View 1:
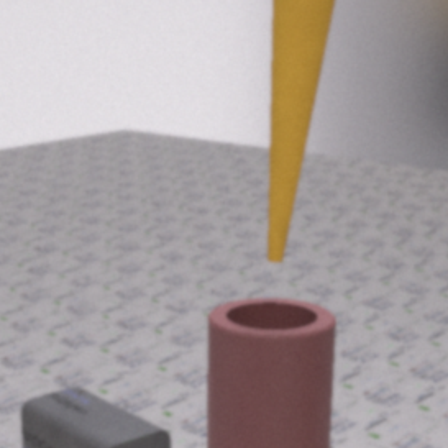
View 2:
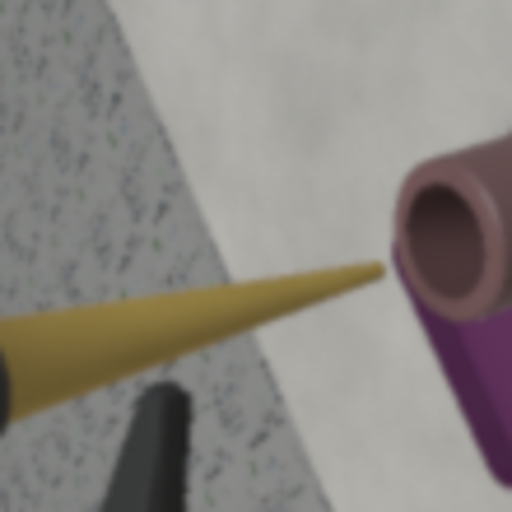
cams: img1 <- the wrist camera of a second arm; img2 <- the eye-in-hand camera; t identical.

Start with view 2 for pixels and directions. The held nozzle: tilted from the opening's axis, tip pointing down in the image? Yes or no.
Yes
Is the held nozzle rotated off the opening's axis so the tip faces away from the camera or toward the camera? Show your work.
Tip at [379, 270]
30 mm back along its center line: [163, 328]
If it were straight, that would be at [149, 344]
The difference has a component of 15.4 px toward the camera
At about 3.72 px/mm, that's 15.4 / 3.72 = 4.1 mm
Its back end leans asin(4.1 / 30) = 8° that way, so its tip points away from the camera
So: Away
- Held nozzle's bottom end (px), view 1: [274, 261]
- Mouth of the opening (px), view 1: [271, 315]
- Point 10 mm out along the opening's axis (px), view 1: [273, 252]
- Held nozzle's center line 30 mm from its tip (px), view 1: [297, 55]
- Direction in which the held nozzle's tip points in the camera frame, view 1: [-0.08, 0.97, 0.23]
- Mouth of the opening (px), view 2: [444, 241]
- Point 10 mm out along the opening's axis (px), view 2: [370, 265]
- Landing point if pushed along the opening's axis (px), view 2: [444, 249]
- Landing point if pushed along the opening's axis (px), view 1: [273, 317]
